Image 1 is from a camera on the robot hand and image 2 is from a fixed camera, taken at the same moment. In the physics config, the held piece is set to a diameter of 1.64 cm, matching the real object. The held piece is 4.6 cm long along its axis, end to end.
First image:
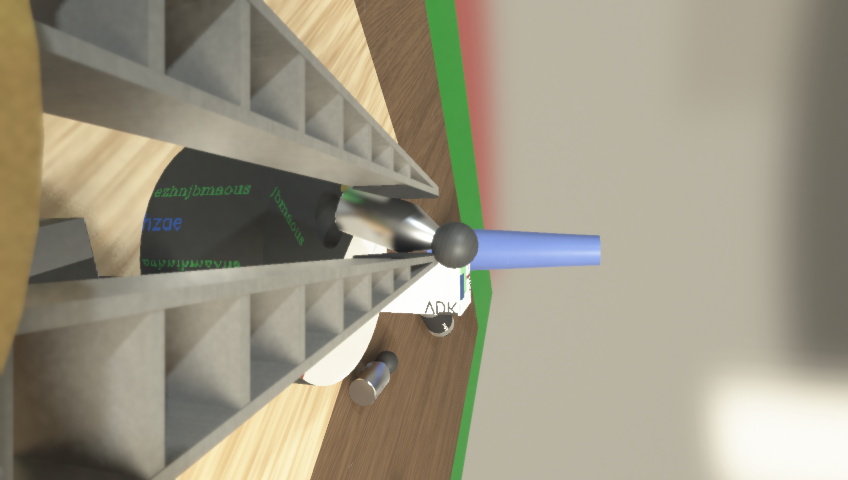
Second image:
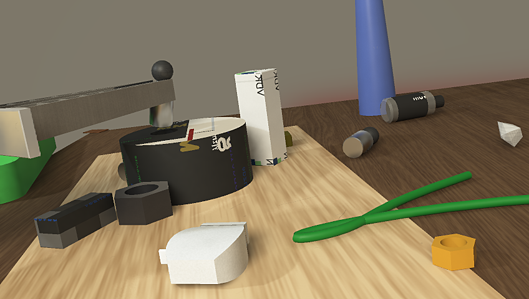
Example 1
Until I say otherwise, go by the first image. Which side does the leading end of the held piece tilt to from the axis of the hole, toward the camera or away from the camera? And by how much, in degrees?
3° away
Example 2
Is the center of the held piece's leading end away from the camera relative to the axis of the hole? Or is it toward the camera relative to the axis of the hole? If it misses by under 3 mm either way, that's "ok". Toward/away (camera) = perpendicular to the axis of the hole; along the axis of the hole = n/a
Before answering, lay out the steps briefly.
The first image: leading end at (348, 207), hole at (330, 219)
The second image: leading end at (160, 123), hole at (164, 131)
Let g be the gap along the axis, d the offset away from the first image's camera, and s the offset downward in the first image
s ≈ -4.0 mm
In the first image it looks 6.0 mm out along the axis: 0.88 g + 0.47 d + 0.01 s = 6.0
In the second image it looks -1.2 mm across the axis (right is positive): 0.75 d + 0.67 s = -1.2
Solving: g = 5.8 mm, d = 2.0 mm
Answer: ok
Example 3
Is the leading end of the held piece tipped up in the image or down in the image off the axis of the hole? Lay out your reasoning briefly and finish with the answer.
Leading end at (348, 207)
30 mm back along its center line: (429, 236)
If it were straight, that would be at (435, 205)
The difference has a component of 30.5 px down in the image
At about 3.18 px/mm, that's 30.5 / 3.18 = 9.6 mm
Its back end leans asin(9.6 / 30) = 19° that way, so its leading end points up in the image
Answer: Up
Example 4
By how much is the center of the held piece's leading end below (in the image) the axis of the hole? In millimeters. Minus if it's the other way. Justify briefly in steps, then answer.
Leading end at (348, 207), hole at (330, 219)
Gap along the axis ≈ 5.8 mm
Pushed straight in, it lands at (332, 207)
Its miss has a component of 11.9 px up in the image
Scale that way ≈ 2.99 px/mm
Offset = 11.9 / 2.99 = 4.0 mm
Answer: -4.0
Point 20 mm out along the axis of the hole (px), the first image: (386, 218)
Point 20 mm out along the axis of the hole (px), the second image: (159, 103)
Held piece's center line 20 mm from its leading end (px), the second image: (161, 96)
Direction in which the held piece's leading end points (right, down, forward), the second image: [-0.11, 0.90, 0.43]
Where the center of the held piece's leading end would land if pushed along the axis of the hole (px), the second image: (162, 131)
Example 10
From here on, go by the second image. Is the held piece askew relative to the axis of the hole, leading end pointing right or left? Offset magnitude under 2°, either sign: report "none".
Left
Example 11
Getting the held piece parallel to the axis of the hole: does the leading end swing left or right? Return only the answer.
Right
